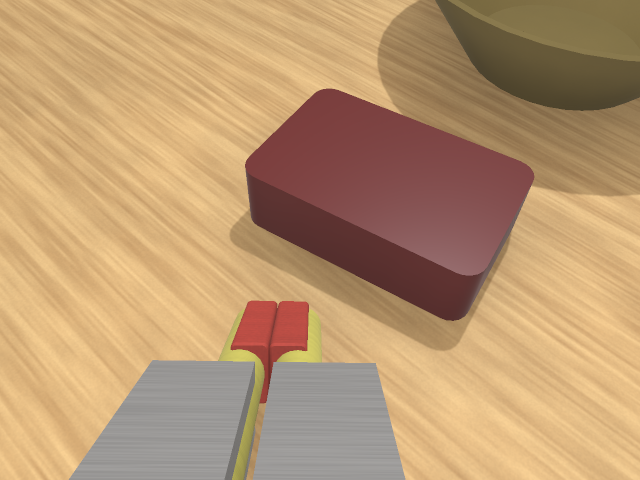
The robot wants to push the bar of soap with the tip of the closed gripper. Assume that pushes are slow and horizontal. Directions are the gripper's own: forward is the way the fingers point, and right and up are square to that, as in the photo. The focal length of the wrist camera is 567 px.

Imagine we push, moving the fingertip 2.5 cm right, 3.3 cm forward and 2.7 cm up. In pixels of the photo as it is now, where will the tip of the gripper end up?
(357, 216)

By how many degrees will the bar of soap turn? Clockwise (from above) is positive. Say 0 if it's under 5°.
0
